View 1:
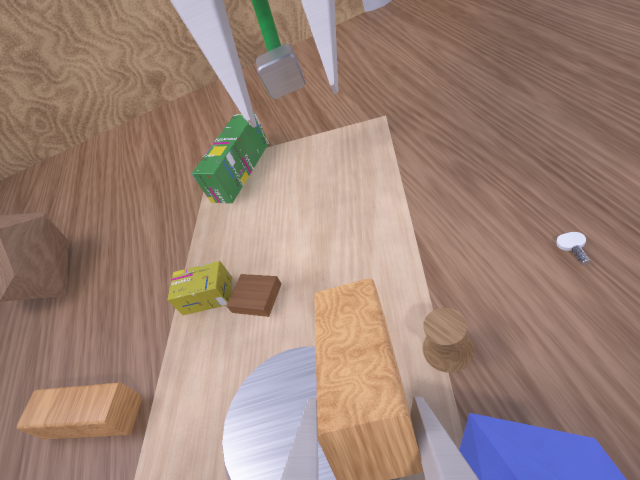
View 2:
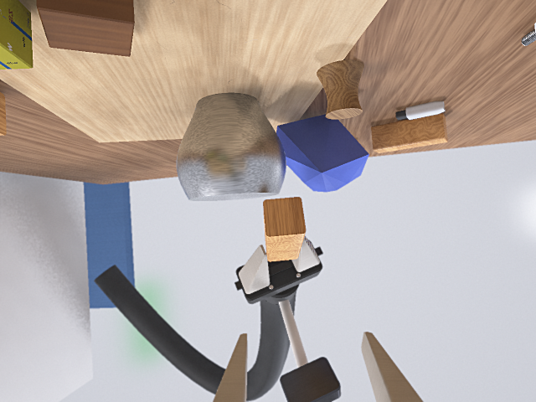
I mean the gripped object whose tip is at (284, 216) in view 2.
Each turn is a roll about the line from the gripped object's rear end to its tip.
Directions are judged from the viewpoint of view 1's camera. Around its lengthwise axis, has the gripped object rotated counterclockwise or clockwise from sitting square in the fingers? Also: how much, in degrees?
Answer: Counterclockwise, 18°
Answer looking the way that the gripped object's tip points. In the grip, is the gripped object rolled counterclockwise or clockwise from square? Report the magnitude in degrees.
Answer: Counterclockwise, 18°
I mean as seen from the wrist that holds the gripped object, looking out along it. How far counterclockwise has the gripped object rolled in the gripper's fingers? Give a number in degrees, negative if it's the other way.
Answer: 18
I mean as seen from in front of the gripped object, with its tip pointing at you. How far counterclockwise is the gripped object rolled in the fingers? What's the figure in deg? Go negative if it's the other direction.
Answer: -18
